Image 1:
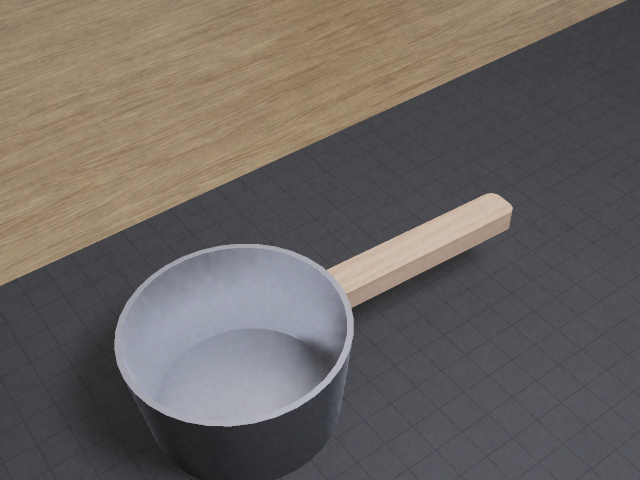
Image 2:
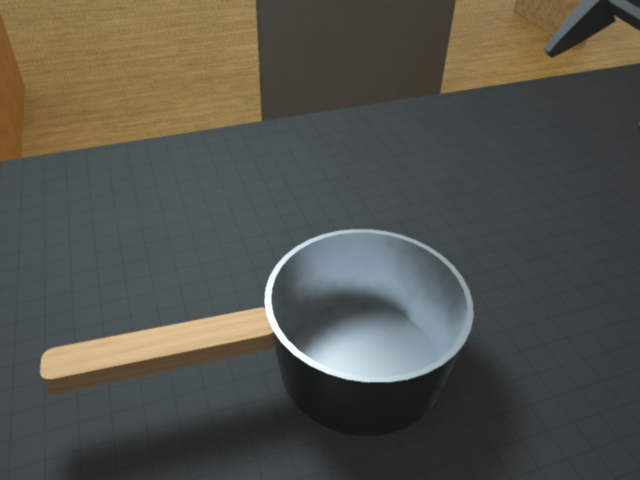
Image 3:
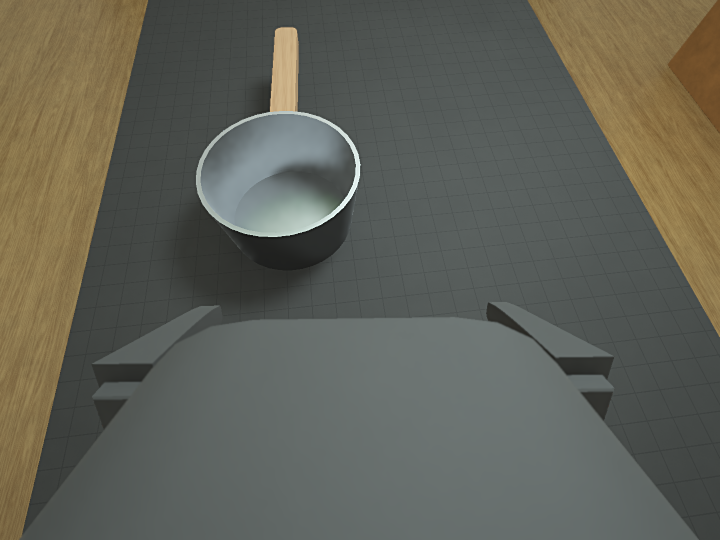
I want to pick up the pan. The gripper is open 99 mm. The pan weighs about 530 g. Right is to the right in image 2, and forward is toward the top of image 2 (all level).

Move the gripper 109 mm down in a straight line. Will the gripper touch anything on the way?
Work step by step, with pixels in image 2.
Path of the gripper's tip: [589, 88] to [543, 221]
Height above the table: 163 mm to 53 mm
Nothing is in the way.
Answer: No.
